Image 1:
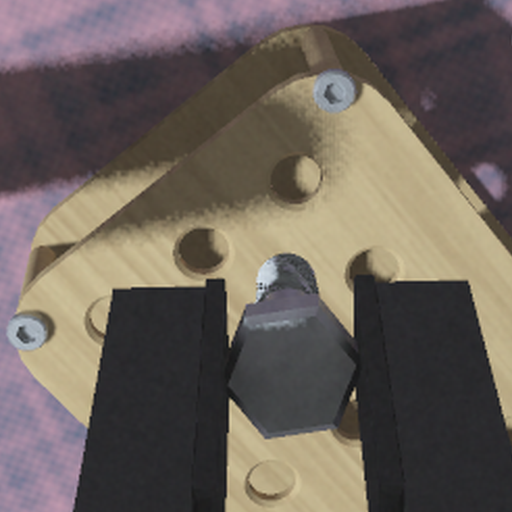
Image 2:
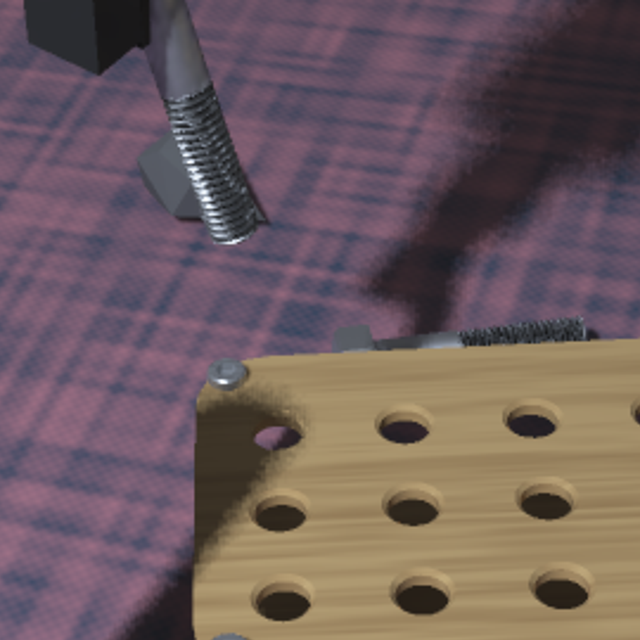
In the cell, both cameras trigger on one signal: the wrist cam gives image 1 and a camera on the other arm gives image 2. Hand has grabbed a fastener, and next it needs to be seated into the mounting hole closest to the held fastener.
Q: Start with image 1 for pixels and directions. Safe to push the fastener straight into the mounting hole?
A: Not yet. Tilt the fastener's rear end 15° away from the viewer, pivoting on its tip. Shift the fastener 4.6 mm to the right and 3.1 mm away from the viewer. Then push it straight in.
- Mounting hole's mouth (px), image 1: x=296, y=181
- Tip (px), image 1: x=286, y=281
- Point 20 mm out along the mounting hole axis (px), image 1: x=308, y=229
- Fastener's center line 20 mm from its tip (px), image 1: x=288, y=312
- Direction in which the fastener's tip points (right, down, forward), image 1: [0.01, -0.19, 0.98]
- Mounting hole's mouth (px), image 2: x=277, y=429
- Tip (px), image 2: x=235, y=232
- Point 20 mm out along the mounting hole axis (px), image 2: x=272, y=336
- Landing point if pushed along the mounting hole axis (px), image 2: x=249, y=441
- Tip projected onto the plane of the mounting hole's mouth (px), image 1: x=264, y=170
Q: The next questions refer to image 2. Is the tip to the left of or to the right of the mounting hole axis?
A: Left
